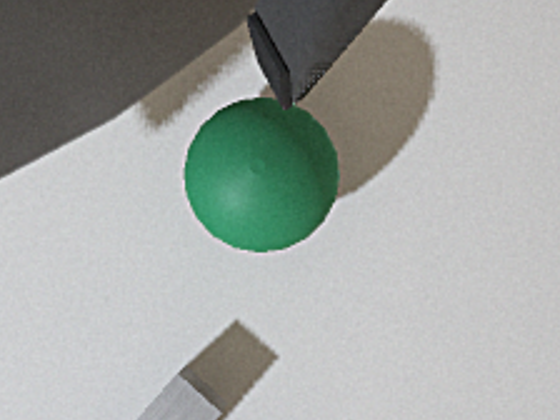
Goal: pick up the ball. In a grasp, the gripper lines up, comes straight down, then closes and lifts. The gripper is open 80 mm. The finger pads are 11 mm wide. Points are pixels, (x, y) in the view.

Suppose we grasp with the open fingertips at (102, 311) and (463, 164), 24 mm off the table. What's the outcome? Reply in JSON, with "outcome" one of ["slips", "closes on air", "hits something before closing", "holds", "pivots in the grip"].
{"outcome": "slips"}
